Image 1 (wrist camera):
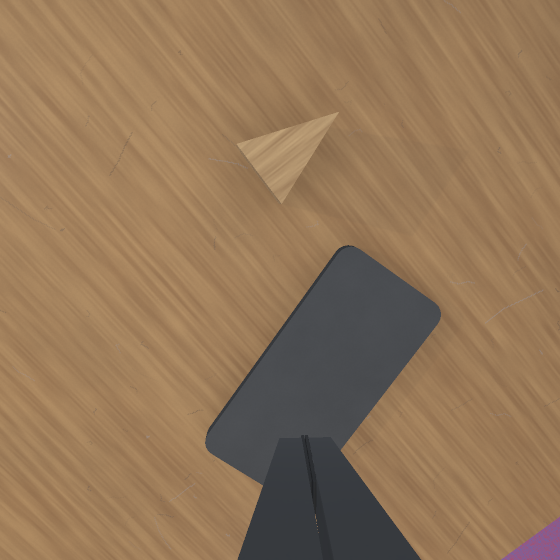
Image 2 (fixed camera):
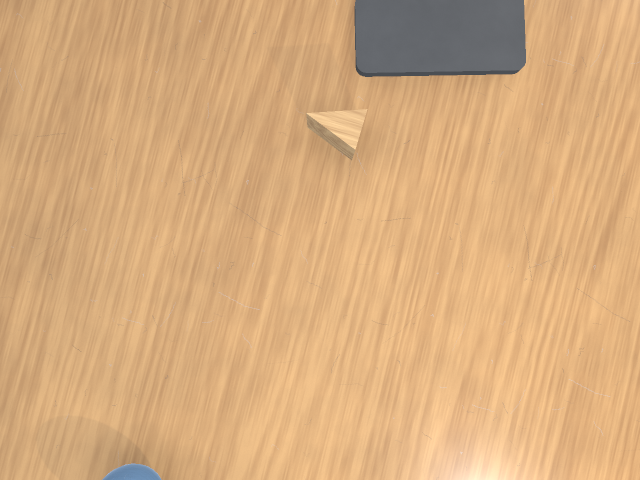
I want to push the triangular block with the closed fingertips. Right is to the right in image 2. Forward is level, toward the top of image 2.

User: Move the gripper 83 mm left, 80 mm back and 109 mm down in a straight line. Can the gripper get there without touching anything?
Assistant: Yes.
